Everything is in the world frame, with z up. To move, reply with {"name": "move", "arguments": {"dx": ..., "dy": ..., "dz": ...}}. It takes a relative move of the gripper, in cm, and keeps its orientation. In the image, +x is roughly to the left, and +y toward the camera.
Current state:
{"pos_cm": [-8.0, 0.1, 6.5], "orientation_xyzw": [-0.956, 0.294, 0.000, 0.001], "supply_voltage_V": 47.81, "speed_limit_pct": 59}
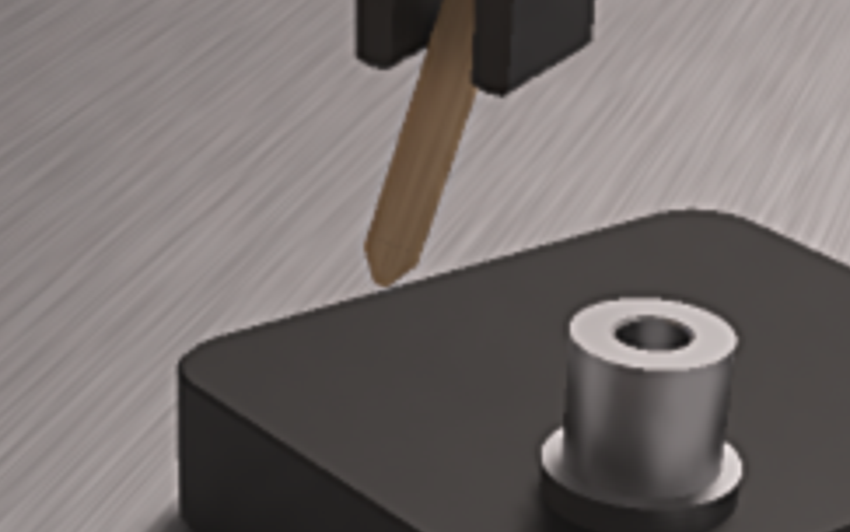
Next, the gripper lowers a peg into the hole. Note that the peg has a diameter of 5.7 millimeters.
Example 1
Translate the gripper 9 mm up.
{"name": "move", "arguments": {"dx": 0.0, "dy": 0.0, "dz": 0.9}}
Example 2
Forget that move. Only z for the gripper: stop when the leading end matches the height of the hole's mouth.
{"name": "move", "arguments": {"dx": 0.0, "dy": 0.0, "dz": -0.3}}
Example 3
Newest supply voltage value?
47.81 V
